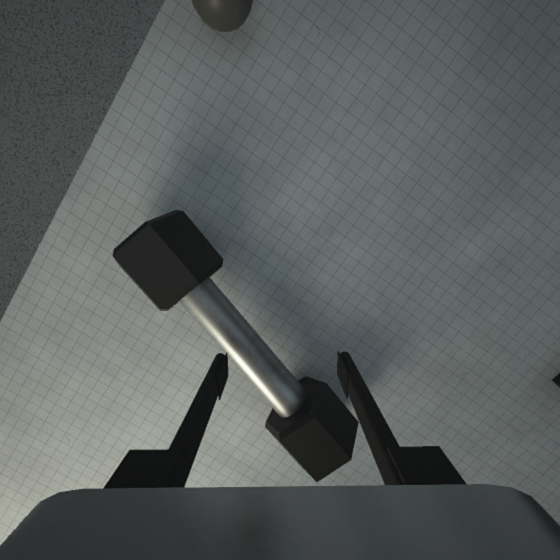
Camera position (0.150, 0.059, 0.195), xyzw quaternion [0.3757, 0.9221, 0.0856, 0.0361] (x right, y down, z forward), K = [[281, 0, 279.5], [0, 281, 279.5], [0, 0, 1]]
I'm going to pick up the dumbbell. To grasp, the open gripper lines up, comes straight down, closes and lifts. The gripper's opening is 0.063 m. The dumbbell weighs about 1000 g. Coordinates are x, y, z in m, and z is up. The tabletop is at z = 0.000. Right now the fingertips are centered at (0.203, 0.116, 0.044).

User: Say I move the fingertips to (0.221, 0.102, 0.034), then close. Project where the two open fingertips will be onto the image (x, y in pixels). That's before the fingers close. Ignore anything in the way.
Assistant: (194, 361) and (297, 359)

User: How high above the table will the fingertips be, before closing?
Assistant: 0.034 m

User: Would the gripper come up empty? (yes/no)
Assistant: yes
